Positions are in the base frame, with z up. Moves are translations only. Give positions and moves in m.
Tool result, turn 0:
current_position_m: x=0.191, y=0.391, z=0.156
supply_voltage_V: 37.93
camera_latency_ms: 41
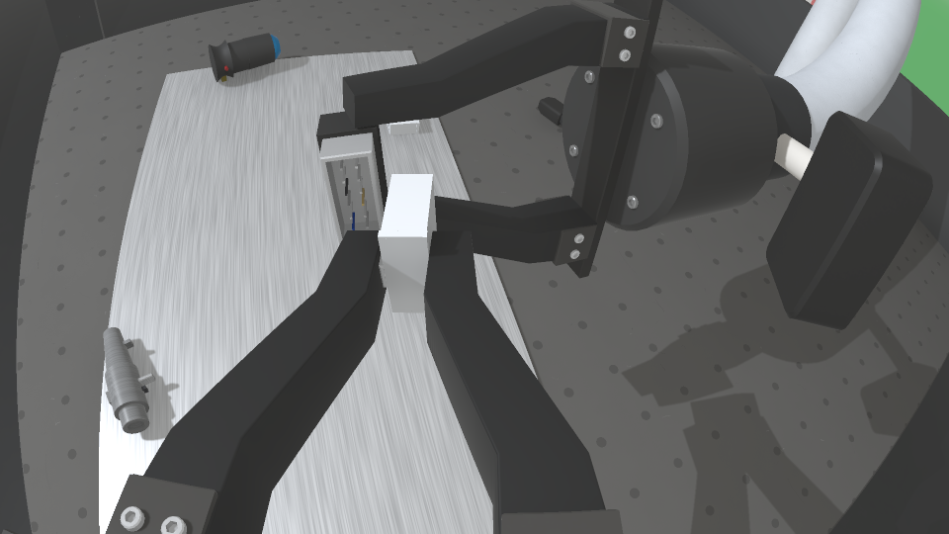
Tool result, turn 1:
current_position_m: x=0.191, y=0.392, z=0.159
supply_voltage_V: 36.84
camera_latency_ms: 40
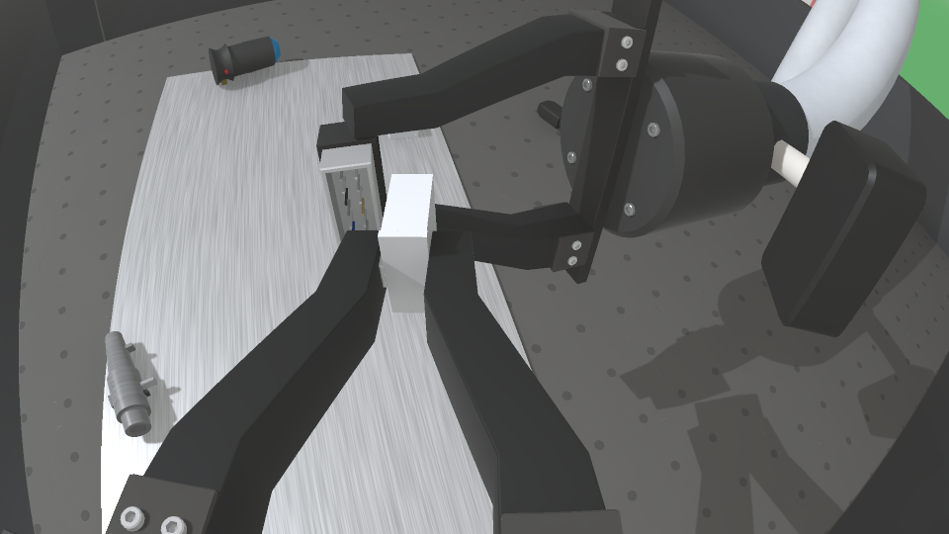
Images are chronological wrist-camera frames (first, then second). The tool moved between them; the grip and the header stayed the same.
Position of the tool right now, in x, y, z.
x=0.191, y=0.392, z=0.159
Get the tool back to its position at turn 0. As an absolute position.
x=0.191, y=0.391, z=0.156
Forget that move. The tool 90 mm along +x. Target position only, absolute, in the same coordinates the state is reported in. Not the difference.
x=0.281, y=0.392, z=0.159
